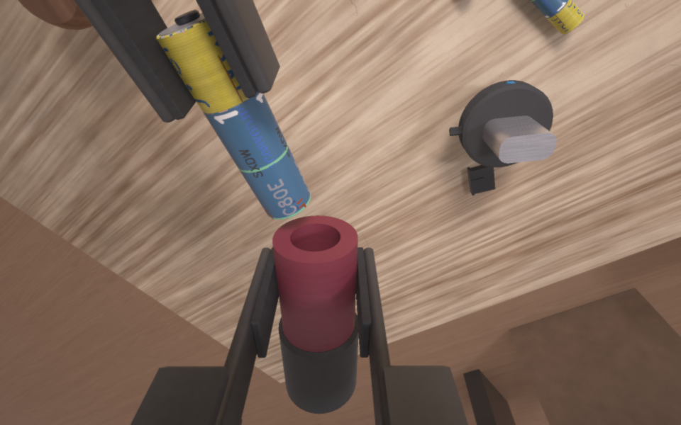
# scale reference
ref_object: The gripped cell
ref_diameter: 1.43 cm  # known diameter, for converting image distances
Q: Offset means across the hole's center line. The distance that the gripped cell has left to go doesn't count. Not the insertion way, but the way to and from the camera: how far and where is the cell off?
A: 8 mm too far from the camera

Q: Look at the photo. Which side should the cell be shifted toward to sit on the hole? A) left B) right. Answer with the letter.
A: B

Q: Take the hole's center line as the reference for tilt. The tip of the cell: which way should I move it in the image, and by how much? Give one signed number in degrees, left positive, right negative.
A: 19°

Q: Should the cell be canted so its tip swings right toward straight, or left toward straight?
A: Left

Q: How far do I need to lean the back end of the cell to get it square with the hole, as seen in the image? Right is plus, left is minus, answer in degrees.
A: 19°

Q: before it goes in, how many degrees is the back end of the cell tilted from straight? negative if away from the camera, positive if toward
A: +12°

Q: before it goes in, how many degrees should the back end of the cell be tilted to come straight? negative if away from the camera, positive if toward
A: -12°

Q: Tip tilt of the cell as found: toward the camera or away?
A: As found, the tip is tilted 12° away from the camera.
